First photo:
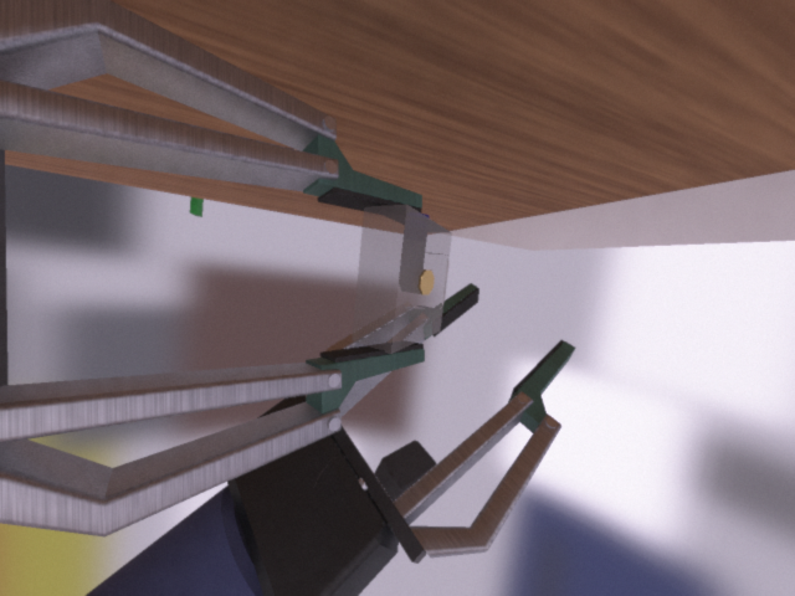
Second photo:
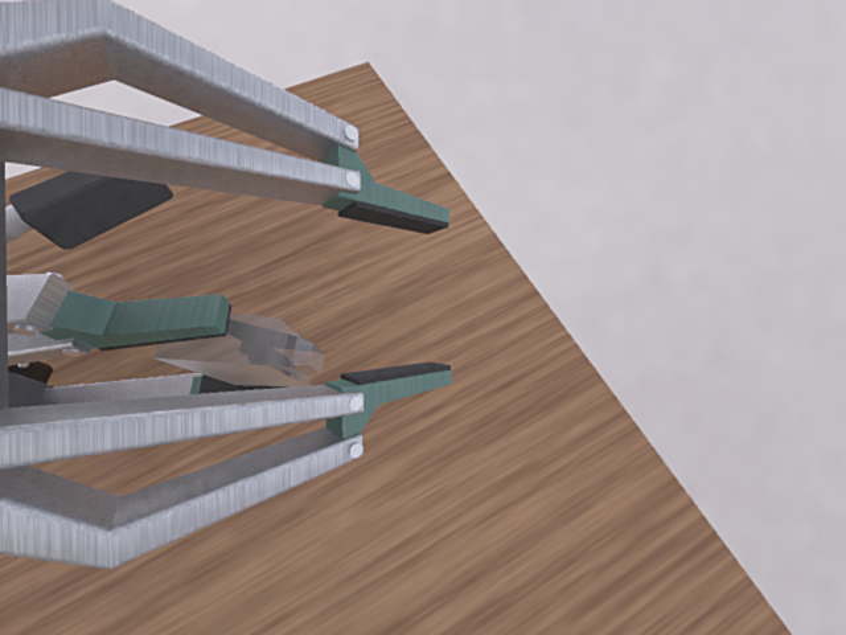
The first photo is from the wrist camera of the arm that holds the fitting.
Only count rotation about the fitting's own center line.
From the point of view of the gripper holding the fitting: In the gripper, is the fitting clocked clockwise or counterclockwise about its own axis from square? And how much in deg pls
clockwise, 9 degrees

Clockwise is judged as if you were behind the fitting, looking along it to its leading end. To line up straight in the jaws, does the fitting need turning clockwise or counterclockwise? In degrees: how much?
counterclockwise, 9 degrees

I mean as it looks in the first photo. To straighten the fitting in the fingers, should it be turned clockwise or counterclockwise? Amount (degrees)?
counterclockwise, 9 degrees
